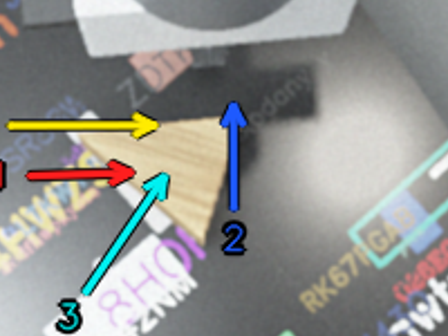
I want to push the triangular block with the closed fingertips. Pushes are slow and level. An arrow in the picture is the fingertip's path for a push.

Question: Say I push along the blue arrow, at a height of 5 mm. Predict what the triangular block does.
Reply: It slides, and turns counterclockwise by about 15° (seen from above).

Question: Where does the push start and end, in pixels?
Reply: From [233, 208] to [233, 105]
